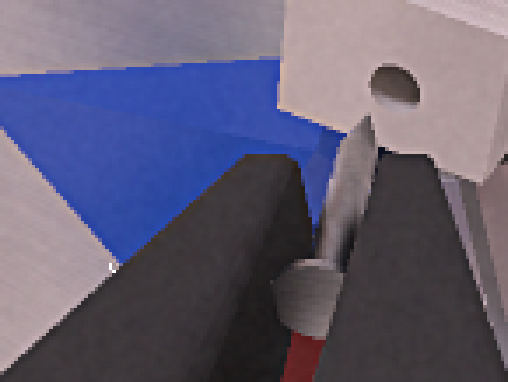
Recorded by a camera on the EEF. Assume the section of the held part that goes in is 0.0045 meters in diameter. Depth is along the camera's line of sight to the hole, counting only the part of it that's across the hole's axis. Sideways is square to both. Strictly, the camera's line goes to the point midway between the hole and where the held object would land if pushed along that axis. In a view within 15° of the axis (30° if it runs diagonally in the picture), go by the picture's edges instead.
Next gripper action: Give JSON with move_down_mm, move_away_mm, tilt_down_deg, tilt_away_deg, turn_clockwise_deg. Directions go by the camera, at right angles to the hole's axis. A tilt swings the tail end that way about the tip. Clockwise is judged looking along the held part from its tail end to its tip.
{"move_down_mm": 0.1, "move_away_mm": -3.5, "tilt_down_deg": -17, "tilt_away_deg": 5, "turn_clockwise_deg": 0}
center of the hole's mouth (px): (395,89)
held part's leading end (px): (368,115)
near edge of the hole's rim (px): (411,74)
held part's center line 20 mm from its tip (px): (339,225)
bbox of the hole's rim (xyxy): [370, 64, 420, 114]
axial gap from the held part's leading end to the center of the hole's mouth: 2.9 mm
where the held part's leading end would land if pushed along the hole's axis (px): (378,105)
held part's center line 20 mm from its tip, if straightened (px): (285,198)
